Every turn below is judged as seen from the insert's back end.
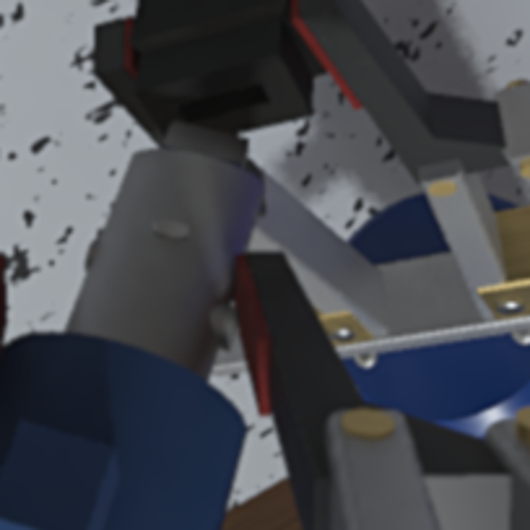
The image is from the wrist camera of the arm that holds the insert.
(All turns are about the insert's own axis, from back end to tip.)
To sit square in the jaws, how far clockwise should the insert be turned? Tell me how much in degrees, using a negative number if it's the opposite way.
+2
